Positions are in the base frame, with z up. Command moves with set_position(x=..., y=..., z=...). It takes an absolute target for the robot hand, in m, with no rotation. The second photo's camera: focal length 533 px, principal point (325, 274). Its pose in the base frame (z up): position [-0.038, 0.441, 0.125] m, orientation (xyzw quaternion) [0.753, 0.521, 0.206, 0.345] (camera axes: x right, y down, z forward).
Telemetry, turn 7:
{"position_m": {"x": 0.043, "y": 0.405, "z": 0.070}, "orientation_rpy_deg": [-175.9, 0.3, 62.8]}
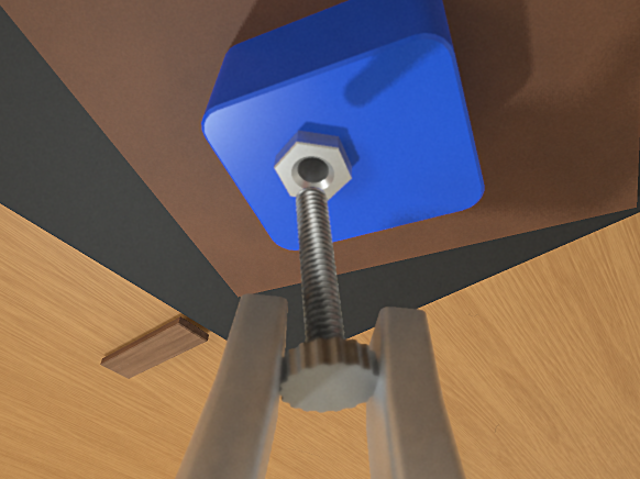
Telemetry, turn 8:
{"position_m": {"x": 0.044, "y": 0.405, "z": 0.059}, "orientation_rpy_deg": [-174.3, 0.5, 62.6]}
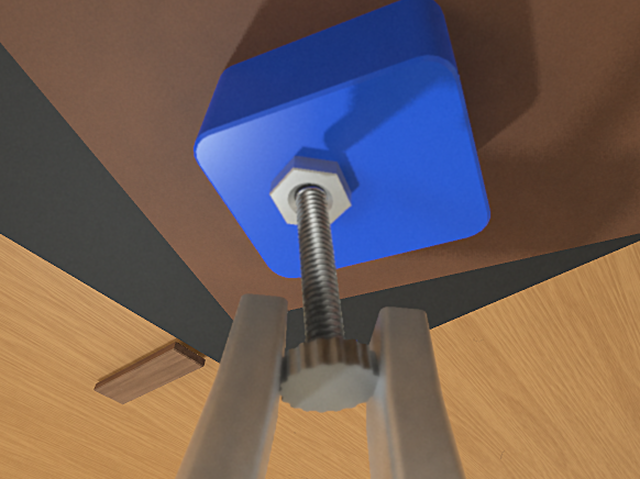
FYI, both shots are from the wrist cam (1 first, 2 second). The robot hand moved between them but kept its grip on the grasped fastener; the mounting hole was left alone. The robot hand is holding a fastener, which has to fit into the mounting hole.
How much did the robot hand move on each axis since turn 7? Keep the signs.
{"x": 0.001, "y": 0.000, "z": -0.011}

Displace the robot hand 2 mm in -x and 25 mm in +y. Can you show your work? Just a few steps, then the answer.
Now at {"x": 0.044, "y": 0.405, "z": 0.059}
Move by {"x": -0.002, "y": 0.025, "z": 0.000}
x: 0.044 - 0.002 = 0.042
y: 0.405 + 0.025 = 0.430
z: 0.059 + 0.000 = 0.059
Answer: set_position(x=0.042, y=0.430, z=0.059)
